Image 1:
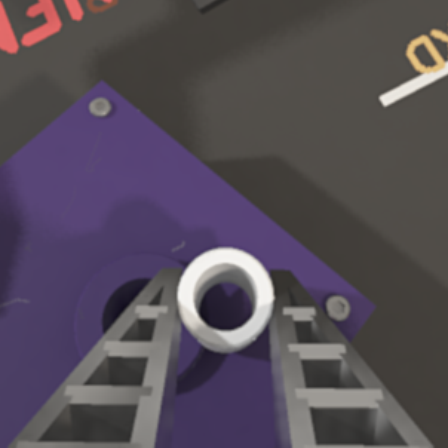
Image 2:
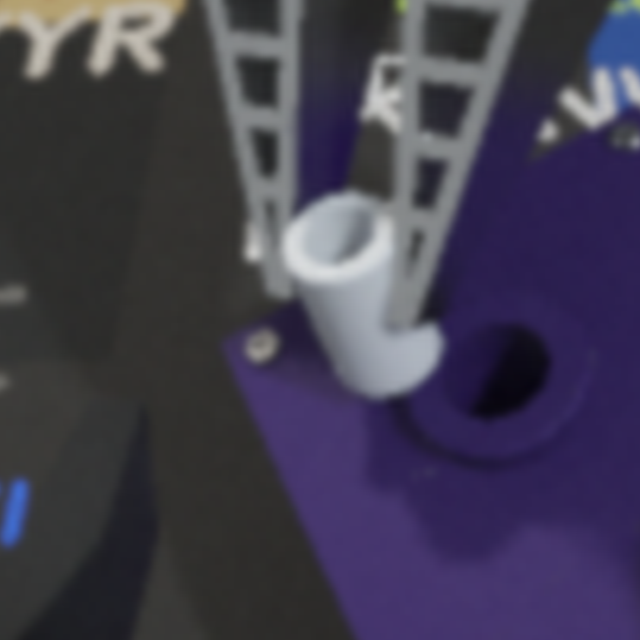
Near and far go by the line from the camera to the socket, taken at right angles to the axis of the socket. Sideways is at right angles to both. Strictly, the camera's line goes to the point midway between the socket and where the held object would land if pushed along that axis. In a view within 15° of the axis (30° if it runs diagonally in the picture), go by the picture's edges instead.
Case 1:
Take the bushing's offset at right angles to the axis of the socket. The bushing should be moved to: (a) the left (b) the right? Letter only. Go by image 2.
b
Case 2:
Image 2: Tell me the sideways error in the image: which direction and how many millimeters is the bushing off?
Left, 11.0 mm
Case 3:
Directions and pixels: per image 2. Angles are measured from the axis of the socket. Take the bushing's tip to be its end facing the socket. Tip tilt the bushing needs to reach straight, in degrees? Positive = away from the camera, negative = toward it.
+3°
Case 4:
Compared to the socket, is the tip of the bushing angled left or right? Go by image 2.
Left.
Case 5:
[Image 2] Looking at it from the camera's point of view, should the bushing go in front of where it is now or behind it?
front
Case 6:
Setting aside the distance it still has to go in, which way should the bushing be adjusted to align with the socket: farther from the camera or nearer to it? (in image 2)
Nearer
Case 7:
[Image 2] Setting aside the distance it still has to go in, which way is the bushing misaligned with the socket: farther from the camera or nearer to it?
Farther
